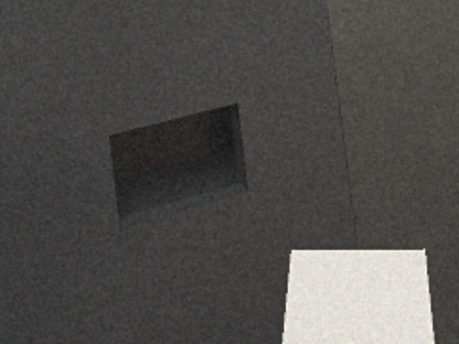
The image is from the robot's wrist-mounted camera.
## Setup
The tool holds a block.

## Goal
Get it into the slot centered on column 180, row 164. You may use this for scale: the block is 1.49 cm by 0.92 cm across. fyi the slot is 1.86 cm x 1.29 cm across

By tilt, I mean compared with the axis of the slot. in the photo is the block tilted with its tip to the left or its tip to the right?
right

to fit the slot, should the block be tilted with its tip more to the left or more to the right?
left

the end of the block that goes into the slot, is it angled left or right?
right

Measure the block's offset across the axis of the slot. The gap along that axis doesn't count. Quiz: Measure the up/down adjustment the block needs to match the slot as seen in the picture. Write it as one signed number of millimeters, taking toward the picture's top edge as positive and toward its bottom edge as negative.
+5.2 mm

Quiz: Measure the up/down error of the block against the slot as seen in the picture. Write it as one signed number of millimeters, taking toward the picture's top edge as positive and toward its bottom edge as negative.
-5.2 mm

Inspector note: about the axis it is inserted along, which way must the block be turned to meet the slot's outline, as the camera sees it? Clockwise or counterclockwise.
counterclockwise

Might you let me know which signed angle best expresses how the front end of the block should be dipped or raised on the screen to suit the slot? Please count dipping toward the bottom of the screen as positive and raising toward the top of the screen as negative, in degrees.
+19.8°

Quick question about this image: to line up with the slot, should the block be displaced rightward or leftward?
It should be displaced leftward.
